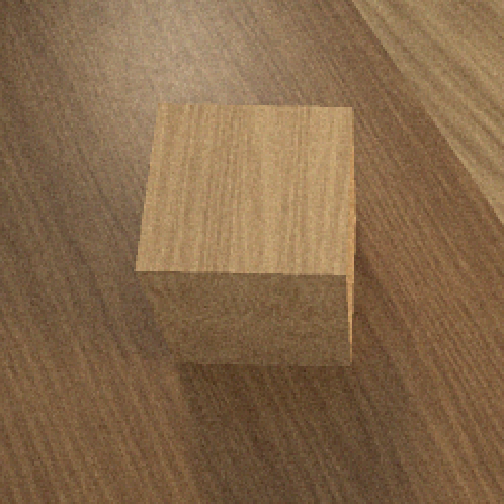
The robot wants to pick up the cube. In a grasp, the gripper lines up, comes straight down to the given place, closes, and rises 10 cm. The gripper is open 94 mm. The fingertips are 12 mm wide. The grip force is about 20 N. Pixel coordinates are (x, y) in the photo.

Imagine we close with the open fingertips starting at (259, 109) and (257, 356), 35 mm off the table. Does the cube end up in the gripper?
Yes.
